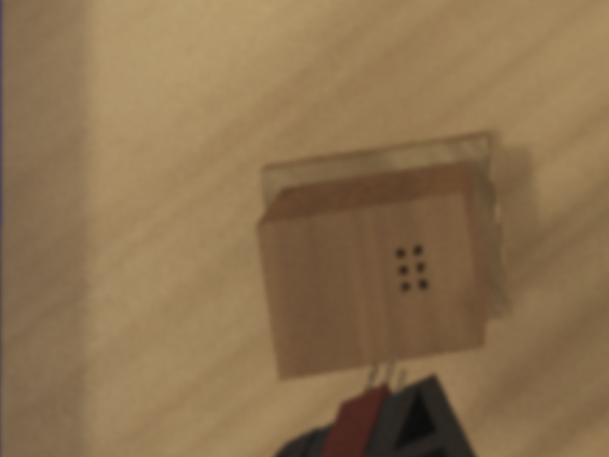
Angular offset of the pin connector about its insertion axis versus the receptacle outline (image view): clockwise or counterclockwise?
counterclockwise
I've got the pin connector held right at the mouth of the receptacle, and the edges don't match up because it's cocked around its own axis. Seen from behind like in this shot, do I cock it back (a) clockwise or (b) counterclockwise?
a
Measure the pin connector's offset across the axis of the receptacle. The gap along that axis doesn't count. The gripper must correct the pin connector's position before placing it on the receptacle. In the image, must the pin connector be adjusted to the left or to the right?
To the left
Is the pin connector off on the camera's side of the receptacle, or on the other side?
the other side
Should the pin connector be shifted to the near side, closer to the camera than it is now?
Yes
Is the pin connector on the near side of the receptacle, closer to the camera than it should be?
No
